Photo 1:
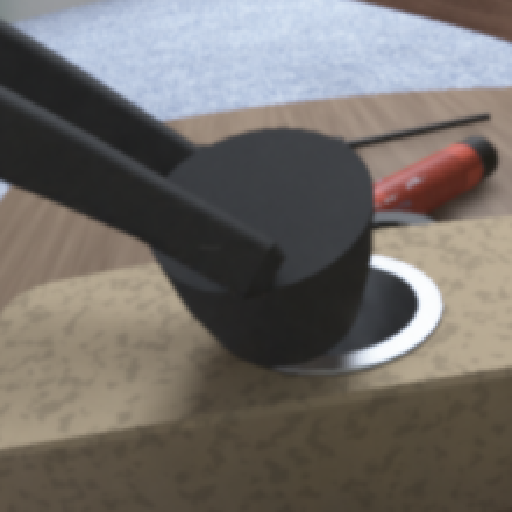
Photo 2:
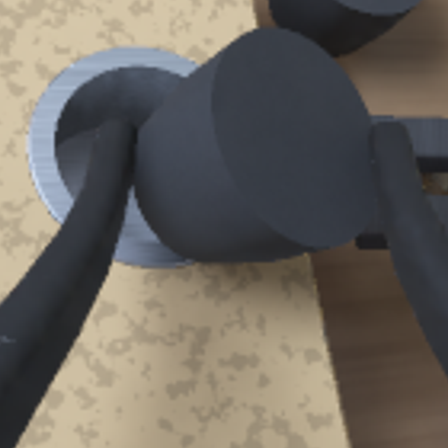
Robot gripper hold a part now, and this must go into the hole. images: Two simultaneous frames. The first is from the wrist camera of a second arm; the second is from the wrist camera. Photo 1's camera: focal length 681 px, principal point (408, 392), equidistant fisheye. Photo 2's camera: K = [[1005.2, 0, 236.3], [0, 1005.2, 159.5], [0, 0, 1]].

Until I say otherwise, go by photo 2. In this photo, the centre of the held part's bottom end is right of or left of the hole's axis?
right
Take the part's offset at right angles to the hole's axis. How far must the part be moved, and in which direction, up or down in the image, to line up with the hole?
7 mm up
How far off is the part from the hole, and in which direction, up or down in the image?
7 mm down
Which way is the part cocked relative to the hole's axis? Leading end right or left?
left
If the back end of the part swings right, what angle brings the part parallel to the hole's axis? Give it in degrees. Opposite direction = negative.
-21.6
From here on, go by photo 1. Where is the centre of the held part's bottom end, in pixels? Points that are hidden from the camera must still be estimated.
(284, 302)
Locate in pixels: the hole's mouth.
(331, 304)
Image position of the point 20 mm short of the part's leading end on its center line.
(262, 221)
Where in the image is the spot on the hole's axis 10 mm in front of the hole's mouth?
(327, 255)
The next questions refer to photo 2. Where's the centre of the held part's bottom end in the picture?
(197, 184)
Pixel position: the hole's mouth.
(151, 150)
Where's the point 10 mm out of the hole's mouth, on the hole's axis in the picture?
(166, 124)
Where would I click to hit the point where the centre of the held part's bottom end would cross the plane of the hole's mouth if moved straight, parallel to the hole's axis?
(188, 196)
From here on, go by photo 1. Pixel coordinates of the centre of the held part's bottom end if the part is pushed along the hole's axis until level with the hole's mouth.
(288, 326)
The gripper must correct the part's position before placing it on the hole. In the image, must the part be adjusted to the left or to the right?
To the right
